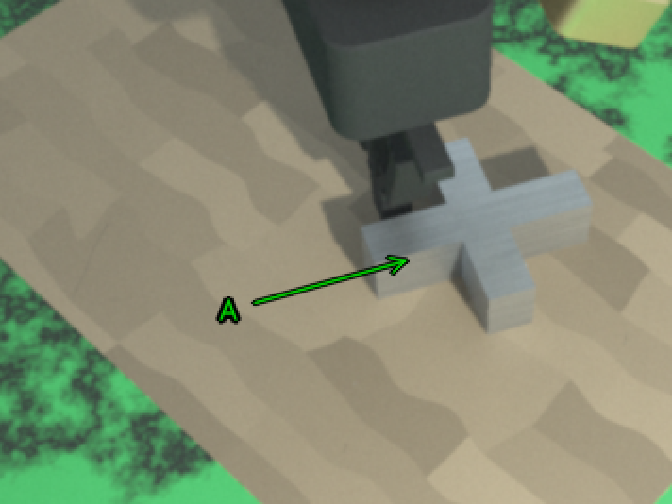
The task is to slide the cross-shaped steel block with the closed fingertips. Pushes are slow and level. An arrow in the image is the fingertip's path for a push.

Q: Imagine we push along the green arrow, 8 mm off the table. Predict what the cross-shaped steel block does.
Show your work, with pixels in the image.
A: The push goes from (254, 302) to (405, 261).
In the image, it goes mostly right.
The center of mass is at (477, 234). Projected to the push's height, it's at (476, 240).
The push's line passes through the center of mass.
Pushing right, through the center of mass, slides it with almost no turn.
Answer: It slides along with almost no turn.
